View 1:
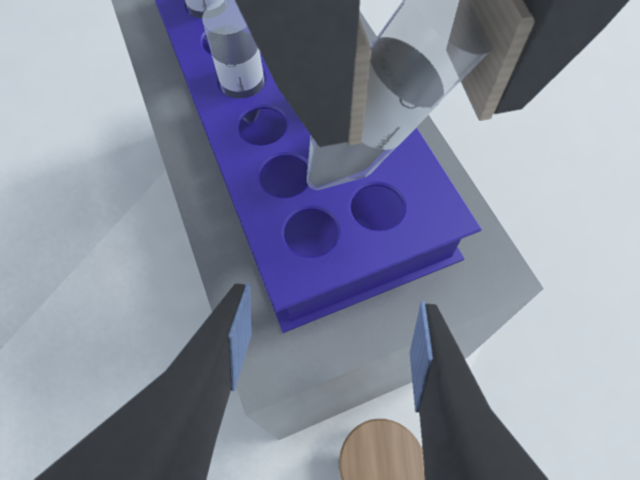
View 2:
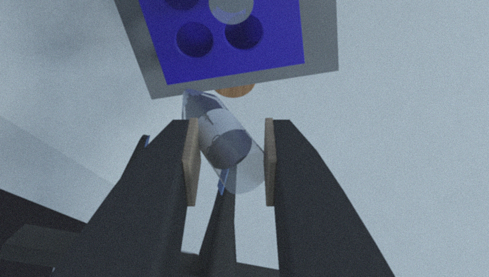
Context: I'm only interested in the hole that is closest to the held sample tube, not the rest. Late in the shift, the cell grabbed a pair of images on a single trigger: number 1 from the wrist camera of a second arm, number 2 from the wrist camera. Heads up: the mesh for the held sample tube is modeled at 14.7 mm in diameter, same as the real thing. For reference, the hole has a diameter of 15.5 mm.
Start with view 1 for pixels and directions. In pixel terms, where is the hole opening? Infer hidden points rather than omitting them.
x=310, y=231
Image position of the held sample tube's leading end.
x=314, y=182
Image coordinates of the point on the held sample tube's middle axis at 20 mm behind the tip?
x=361, y=126
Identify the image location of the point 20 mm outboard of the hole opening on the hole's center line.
x=307, y=194
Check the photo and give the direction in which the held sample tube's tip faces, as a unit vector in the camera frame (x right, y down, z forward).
[-0.44, 0.45, 0.78]
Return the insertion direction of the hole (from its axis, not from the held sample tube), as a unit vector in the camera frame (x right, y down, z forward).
[0.03, 0.44, 0.89]
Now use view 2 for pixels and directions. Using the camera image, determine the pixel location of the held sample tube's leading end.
x=187, y=93
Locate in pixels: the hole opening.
x=194, y=41
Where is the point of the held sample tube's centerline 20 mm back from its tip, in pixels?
x=210, y=123
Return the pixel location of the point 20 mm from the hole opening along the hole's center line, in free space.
x=188, y=62
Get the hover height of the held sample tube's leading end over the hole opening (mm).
33
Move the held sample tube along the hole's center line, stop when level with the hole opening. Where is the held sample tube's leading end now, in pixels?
x=197, y=53
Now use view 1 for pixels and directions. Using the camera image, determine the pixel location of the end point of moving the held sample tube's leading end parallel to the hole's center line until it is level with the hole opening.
x=318, y=247
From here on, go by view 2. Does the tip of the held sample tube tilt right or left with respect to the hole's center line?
left
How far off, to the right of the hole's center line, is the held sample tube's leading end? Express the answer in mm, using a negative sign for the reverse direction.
3
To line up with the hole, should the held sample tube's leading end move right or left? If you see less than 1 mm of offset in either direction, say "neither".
left
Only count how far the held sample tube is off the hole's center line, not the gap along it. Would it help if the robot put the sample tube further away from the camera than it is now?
No
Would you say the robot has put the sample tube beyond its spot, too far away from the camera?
Yes
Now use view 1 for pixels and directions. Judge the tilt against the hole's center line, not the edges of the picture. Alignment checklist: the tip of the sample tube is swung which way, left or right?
left
